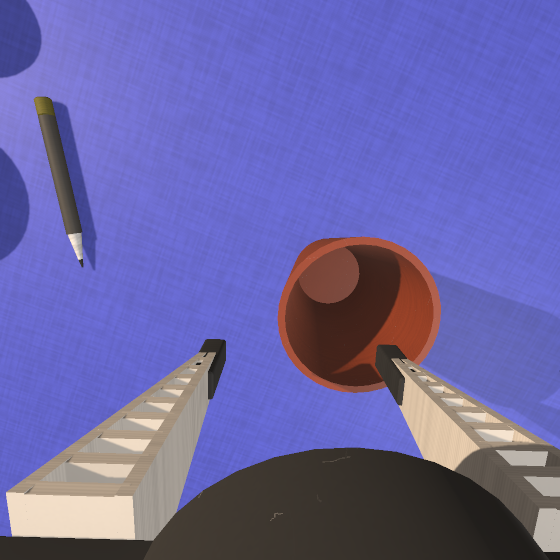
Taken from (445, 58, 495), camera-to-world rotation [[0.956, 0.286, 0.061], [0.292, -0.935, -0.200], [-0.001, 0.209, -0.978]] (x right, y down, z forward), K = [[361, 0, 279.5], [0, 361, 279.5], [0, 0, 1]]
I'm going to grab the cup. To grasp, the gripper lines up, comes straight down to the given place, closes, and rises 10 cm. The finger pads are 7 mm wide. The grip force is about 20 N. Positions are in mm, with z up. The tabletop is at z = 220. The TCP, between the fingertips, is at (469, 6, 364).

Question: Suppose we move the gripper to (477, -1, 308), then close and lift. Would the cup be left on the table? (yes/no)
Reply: no

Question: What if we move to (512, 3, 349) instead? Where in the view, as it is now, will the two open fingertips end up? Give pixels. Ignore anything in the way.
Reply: (323, 368) and (455, 373)

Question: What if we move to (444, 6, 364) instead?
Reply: (161, 332) and (312, 337)

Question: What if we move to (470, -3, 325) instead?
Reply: (234, 334) and (350, 338)

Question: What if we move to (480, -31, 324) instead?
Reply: (238, 388) and (349, 392)

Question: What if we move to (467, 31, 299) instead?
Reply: (251, 260) and (356, 263)

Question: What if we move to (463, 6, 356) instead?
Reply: (215, 338) and (356, 343)

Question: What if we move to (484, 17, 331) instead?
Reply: (272, 310) and (394, 314)

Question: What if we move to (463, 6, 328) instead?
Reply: (224, 316) and (343, 320)
